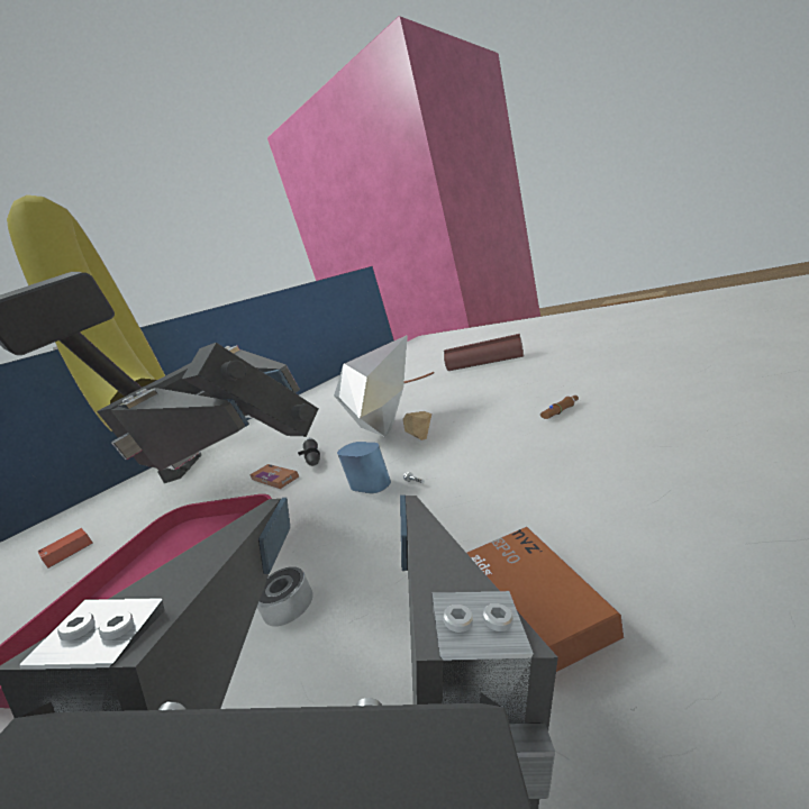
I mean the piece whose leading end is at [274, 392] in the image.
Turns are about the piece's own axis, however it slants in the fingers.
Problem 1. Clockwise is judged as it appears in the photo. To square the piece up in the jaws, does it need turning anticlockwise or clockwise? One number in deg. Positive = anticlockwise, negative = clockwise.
-29
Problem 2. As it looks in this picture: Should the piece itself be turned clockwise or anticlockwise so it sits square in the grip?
clockwise
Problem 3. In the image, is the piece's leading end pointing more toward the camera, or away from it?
toward
